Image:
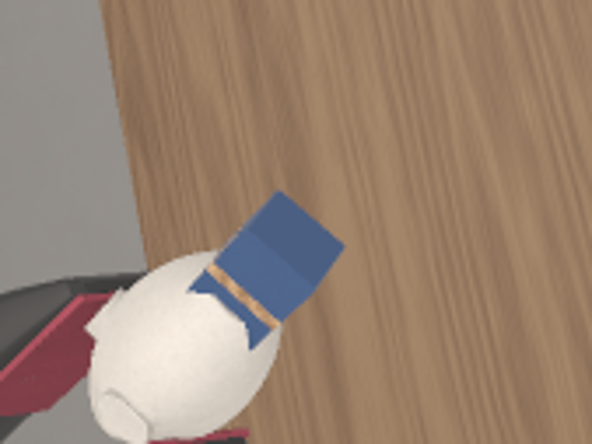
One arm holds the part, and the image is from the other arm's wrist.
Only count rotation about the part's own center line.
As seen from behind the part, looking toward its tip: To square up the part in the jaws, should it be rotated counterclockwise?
Yes

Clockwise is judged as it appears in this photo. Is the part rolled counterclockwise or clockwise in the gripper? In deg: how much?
29° counterclockwise

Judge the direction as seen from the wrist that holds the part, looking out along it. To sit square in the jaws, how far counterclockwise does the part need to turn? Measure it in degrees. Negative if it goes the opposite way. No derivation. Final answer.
+29

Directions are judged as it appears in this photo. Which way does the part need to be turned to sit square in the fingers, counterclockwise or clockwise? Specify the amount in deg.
29° clockwise

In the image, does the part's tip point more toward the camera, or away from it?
Toward
